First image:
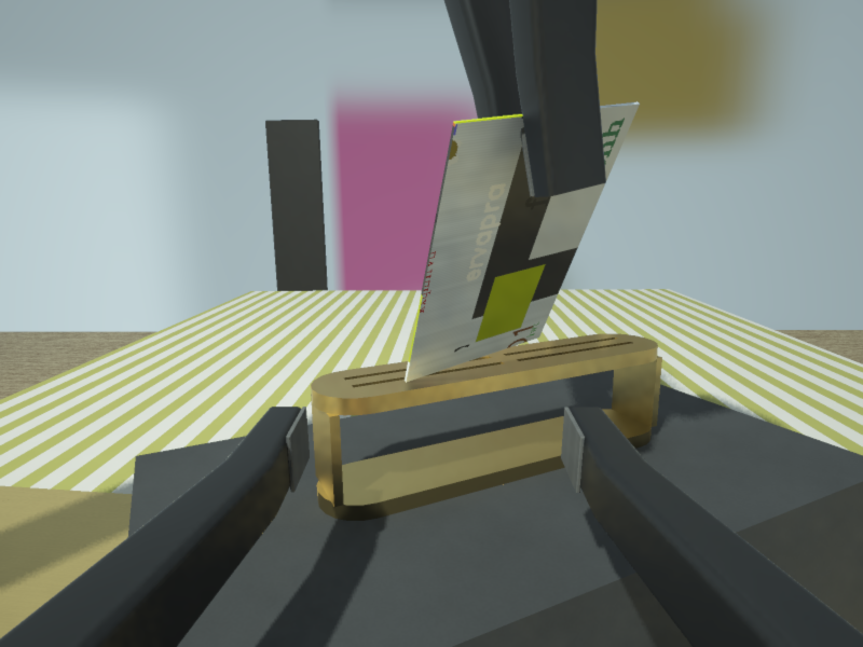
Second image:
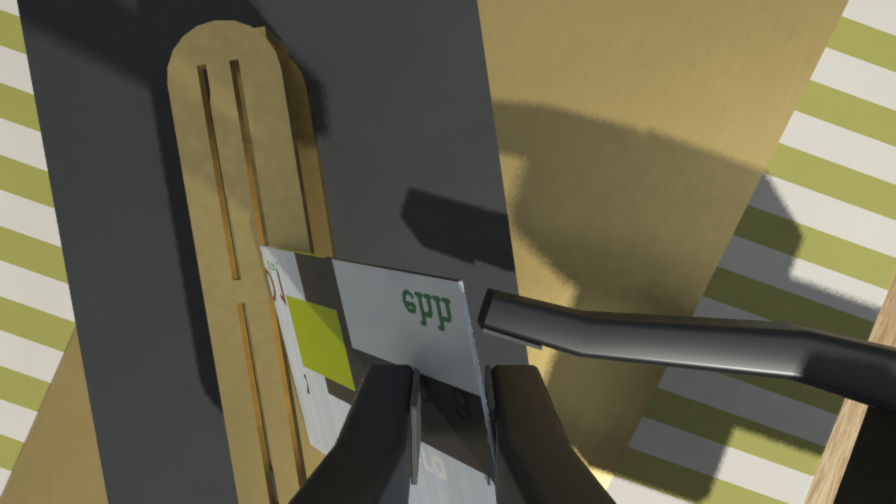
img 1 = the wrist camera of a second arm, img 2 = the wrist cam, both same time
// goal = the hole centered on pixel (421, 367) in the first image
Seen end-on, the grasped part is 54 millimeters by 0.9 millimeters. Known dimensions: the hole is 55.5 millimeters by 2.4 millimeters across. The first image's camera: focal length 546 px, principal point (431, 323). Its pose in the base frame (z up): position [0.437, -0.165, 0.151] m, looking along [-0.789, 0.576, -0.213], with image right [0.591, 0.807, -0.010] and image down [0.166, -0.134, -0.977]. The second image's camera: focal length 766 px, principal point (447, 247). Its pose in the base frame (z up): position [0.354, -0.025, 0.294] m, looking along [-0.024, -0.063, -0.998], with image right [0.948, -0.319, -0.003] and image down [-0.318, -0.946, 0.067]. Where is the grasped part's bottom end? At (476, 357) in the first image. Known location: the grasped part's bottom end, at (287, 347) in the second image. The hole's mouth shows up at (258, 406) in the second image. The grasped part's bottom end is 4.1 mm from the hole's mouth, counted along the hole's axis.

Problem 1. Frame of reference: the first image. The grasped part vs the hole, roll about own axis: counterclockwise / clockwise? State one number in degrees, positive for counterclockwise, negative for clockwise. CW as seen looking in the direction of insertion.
5.3
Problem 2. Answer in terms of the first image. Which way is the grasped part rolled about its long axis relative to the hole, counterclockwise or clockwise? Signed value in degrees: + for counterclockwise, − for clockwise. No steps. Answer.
5.3
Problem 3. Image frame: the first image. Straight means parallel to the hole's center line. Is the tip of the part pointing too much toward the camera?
No
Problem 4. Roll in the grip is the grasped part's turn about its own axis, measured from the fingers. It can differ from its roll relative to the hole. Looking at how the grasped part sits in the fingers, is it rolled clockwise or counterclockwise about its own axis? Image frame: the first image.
counterclockwise
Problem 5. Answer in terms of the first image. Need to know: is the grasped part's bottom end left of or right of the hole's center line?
right
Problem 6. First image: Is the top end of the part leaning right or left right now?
Right
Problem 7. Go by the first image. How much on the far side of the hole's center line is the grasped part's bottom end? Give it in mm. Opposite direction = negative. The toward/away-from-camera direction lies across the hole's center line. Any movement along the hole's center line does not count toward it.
-3
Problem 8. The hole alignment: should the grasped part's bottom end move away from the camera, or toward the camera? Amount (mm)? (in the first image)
away, 3 mm
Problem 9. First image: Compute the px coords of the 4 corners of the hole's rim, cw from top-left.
(343, 377), (488, 356), (492, 357), (345, 379)
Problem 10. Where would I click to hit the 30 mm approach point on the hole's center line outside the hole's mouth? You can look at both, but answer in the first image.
(420, 280)
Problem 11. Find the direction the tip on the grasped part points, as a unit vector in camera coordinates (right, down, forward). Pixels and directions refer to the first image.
[-0.15, 0.70, 0.70]
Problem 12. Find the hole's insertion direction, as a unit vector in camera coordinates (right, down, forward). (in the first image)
[0.01, 0.98, 0.21]
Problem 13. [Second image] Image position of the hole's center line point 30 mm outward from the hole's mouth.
(224, 443)
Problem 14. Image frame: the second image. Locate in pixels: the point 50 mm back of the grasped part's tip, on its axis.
(383, 390)
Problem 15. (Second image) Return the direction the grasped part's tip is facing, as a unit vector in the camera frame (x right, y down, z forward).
[-0.56, -0.07, 0.83]
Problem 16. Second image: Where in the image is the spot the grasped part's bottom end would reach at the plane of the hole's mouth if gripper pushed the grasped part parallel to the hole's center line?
(290, 344)
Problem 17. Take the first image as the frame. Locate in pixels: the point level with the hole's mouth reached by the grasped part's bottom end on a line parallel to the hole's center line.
(476, 369)
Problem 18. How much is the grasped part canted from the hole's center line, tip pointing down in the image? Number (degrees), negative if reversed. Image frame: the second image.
-0.6
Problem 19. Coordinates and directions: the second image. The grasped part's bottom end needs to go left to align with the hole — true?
yes
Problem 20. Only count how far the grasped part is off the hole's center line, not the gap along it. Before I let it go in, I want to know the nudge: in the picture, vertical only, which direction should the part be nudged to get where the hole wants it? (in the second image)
Down
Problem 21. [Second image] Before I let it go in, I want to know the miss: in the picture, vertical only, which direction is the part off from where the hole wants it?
Up
